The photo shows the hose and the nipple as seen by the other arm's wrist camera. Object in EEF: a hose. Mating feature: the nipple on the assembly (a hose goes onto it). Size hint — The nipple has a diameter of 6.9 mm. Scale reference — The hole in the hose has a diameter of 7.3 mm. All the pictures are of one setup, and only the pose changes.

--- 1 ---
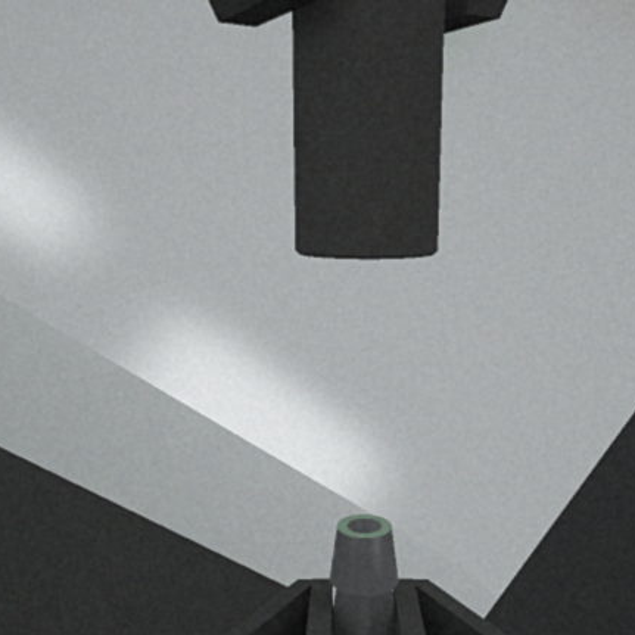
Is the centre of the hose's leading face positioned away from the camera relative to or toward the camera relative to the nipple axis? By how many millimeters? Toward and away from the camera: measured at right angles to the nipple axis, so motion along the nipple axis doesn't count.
0.0 mm
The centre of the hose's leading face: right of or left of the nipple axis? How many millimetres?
0.0 mm
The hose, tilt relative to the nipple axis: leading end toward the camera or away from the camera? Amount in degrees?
0°
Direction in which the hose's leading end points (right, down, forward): [0.00, 0.98, 0.21]

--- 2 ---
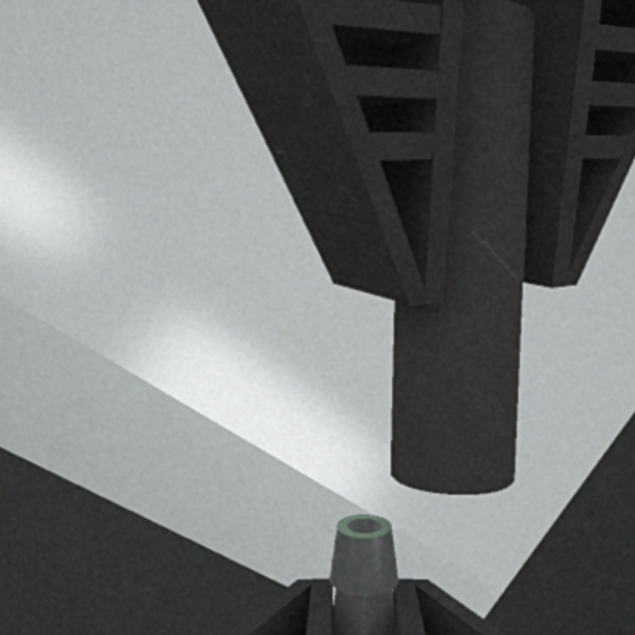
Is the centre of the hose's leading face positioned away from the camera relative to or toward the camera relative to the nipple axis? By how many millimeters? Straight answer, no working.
Away, 6.6 mm
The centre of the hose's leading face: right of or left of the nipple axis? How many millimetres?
Right, 8.7 mm
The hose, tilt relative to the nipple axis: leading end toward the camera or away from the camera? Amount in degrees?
Toward, 6°
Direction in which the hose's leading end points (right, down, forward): [-0.02, 0.99, 0.12]

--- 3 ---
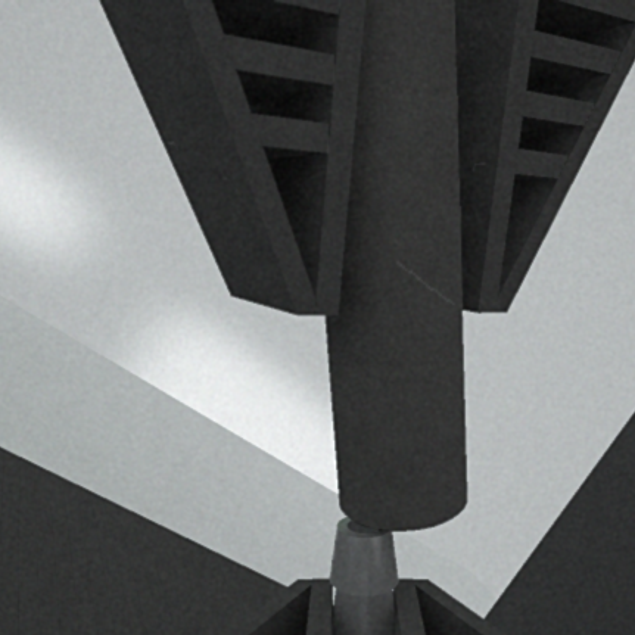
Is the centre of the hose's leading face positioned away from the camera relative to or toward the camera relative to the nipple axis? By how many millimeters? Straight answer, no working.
Away, 2.6 mm
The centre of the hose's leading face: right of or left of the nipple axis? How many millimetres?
Right, 3.8 mm
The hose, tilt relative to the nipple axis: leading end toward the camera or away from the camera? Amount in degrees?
Away, 3°
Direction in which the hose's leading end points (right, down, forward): [0.07, 0.96, 0.26]
